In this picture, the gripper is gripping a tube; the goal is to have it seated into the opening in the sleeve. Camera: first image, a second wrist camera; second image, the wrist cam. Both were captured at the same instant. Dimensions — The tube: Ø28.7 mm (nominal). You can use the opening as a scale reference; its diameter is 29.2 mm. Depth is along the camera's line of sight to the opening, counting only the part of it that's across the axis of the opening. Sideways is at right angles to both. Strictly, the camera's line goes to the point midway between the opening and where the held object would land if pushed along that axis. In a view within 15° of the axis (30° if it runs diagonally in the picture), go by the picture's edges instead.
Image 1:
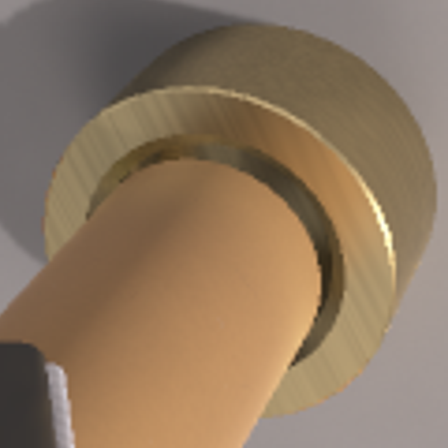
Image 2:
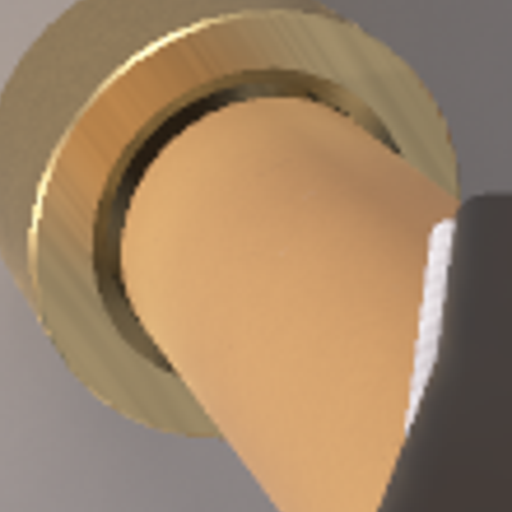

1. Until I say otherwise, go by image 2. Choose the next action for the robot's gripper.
It's lined up and straight, so guide it straight in.
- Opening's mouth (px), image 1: (210, 259)
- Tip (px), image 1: (203, 268)
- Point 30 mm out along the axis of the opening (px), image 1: (122, 379)
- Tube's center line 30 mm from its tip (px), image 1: (113, 391)
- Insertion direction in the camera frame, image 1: [0.44, -0.35, 0.83]
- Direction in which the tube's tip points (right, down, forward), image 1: [0.44, -0.36, 0.82]
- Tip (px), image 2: (264, 237)
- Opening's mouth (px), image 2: (256, 228)
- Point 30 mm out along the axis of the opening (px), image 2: (361, 337)
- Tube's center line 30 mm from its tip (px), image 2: (373, 347)
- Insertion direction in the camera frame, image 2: [-0.44, -0.18, 0.88]
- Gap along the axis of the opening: 2.5 mm
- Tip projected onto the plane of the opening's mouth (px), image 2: (256, 229)
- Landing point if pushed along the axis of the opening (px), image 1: (210, 259)
